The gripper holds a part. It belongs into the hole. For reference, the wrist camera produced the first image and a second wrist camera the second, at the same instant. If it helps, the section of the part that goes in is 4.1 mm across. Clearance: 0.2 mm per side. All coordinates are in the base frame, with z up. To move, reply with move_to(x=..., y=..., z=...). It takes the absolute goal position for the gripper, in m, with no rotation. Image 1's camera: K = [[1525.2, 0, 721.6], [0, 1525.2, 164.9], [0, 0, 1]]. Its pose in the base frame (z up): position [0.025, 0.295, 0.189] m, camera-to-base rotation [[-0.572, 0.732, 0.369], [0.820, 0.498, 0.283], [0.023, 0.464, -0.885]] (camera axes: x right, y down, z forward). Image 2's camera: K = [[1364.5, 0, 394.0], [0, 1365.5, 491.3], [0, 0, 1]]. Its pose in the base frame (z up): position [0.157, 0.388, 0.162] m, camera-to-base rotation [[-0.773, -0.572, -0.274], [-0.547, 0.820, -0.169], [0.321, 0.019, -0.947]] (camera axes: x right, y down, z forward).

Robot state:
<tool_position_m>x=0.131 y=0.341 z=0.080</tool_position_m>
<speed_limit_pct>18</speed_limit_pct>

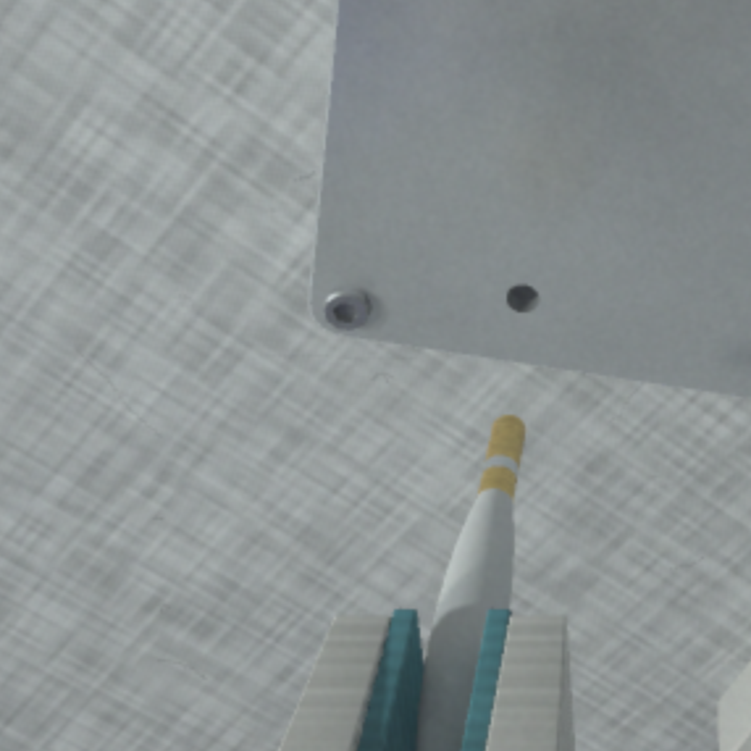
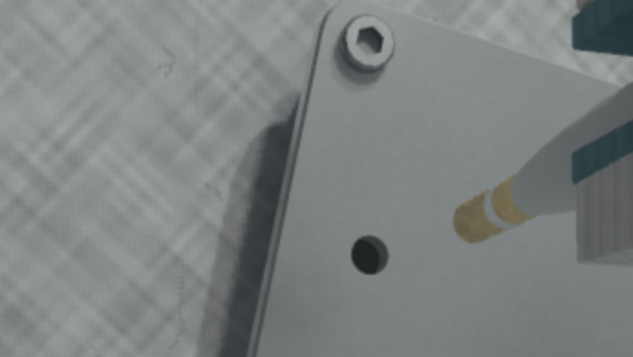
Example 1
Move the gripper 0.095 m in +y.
move_to(x=0.131, y=0.436, z=0.080)

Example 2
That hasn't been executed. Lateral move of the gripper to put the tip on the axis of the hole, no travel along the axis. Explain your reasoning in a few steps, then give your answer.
Now at x=0.131 y=0.341 z=0.080
Move by x=0.001 y=-0.001 z=0.000
x: 0.131 + 0.001 = 0.132
y: 0.341 - 0.001 = 0.340
z: 0.080 + 0.000 = 0.080
Answer: move_to(x=0.132, y=0.340, z=0.080)

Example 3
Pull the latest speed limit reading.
18%
